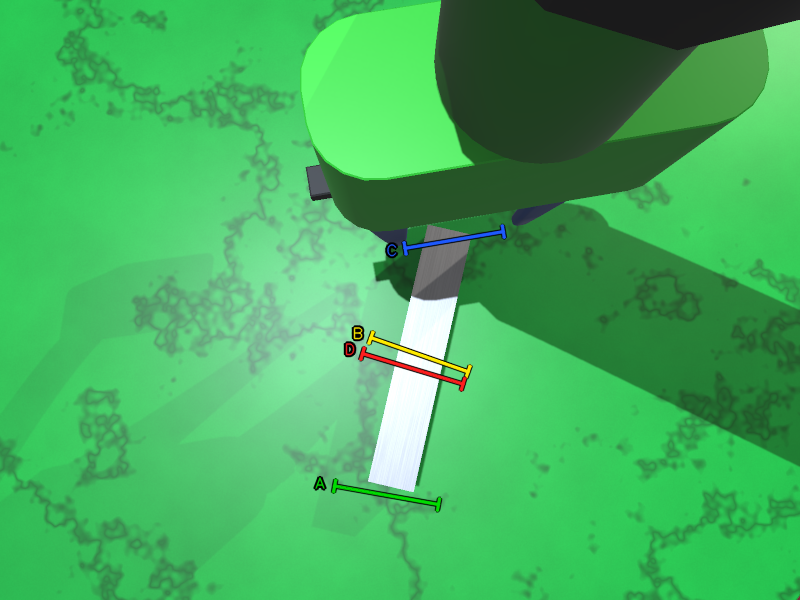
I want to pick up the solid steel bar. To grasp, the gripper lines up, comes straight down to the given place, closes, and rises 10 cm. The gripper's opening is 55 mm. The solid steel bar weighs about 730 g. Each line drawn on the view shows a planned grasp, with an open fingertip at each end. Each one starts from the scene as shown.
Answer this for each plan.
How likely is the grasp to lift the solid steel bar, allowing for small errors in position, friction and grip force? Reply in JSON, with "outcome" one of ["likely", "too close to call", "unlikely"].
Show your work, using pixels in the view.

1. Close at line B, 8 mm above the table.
Open fingertips: (370, 337) and (468, 371)
Way in: clear.
The fingers overlap it by 23 mm from their tips.
Width at the pads: 23 mm
Once gripped, the pads press on it about 5° from head-on.
Weight: about 730 g
Center of mass: (419, 356), 1 mm horizontally from the middle of where it's gripped
The pads can hold that.
Answer: {"outcome": "likely"}

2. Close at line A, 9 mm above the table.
Open fingertips: (334, 486) and (438, 504)
Way in: clear.
Between the pads: nothing. They close 5 mm to the side of it.
Answer: {"outcome": "unlikely"}

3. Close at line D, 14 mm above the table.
Open fingertips: (362, 353) and (463, 383)
Way in: clear.
The fingers overlap it by 17 mm from their tips.
Width at the pads: 23 mm
Once gripped, the pads press on it head-on.
Weight: about 730 g
Center of mass: (419, 356), 7 mm horizontally from the middle of where it's gripped
The pads can hold that.
Answer: {"outcome": "likely"}
